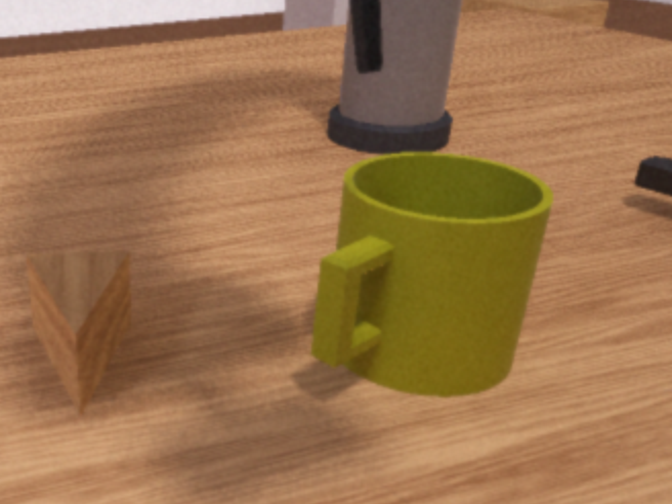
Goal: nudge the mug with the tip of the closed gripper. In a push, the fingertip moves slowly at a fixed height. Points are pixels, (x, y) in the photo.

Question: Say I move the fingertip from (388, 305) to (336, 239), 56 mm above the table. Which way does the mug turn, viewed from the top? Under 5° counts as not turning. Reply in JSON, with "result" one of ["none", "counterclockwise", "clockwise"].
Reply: {"result": "clockwise"}
